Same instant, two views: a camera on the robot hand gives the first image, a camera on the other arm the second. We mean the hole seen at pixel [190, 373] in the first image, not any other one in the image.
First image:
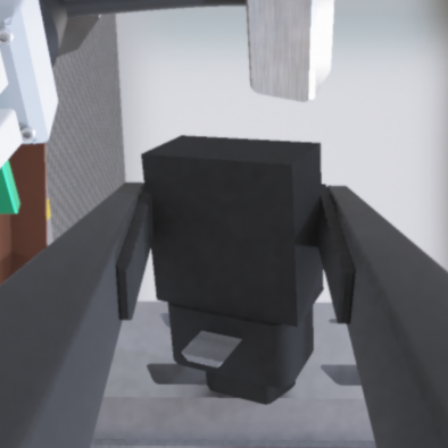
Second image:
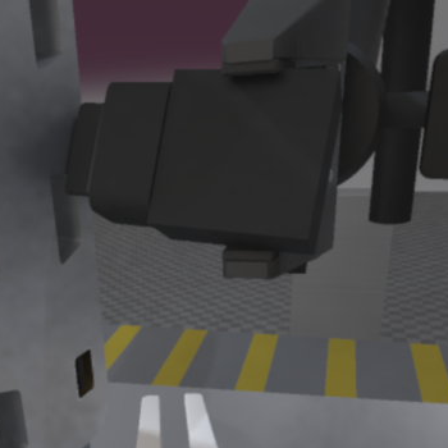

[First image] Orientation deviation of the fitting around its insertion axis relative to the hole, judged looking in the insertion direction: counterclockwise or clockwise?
clockwise
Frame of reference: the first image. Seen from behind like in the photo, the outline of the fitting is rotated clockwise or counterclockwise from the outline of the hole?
clockwise
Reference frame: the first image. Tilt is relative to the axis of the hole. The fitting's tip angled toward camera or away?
away
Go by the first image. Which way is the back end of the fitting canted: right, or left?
It's canted left.
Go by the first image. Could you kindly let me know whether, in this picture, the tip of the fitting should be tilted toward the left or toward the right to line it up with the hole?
The tip should be tilted toward the left.
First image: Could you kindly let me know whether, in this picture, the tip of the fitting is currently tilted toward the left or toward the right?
The tip is tilted toward the right.
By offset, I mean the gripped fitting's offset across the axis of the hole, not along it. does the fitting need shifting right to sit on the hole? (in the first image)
no
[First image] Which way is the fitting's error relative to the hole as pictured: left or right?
Right
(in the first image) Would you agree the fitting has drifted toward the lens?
Yes
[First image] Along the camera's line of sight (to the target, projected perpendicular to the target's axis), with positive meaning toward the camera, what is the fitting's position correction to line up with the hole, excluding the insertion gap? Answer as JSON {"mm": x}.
{"mm": -6.5}
